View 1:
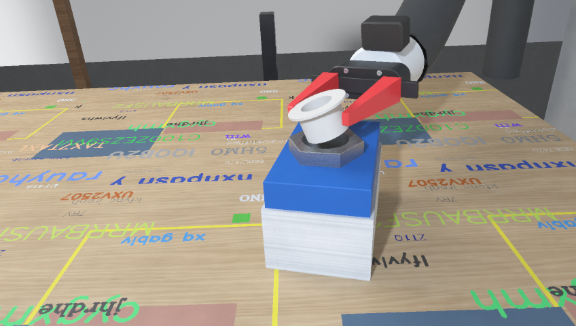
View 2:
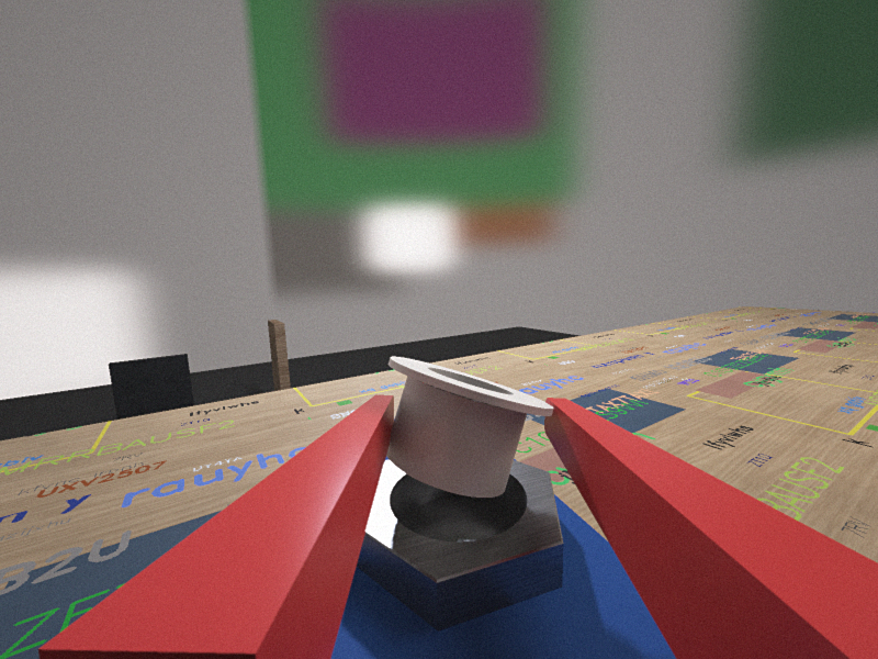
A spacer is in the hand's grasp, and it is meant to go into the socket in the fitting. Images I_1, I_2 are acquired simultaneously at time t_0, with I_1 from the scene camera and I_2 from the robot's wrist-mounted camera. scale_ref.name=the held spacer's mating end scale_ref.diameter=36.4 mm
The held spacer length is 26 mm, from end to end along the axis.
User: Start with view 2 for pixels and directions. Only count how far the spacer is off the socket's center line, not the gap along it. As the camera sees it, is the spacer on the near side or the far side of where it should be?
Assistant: the far side
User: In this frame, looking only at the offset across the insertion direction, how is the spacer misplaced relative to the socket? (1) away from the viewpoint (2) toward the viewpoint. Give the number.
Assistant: 1
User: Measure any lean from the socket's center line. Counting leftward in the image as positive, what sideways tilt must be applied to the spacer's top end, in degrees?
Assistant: 18°
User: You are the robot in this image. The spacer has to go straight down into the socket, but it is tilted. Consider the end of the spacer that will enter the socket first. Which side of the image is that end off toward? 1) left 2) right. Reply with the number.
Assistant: 1
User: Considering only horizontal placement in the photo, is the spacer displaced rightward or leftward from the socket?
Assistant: It's displaced leftward.
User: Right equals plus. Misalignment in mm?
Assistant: -3.5 mm
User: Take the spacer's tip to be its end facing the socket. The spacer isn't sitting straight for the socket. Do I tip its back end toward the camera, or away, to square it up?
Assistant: Toward
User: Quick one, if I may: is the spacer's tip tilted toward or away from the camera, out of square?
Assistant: Toward
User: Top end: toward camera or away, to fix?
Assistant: toward
